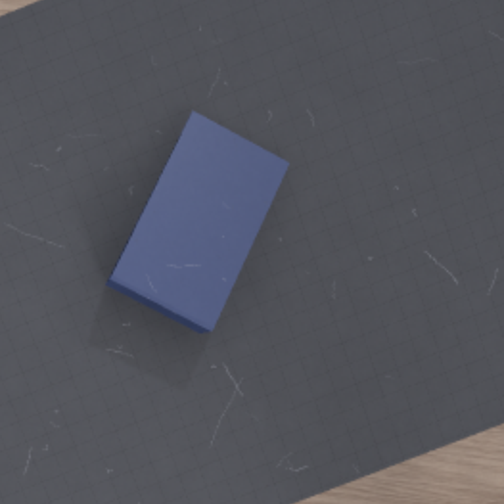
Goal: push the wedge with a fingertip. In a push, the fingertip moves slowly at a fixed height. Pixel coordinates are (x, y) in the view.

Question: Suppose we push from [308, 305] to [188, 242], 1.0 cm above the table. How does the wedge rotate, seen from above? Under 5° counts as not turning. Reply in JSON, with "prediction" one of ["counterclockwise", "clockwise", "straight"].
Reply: {"prediction": "straight"}
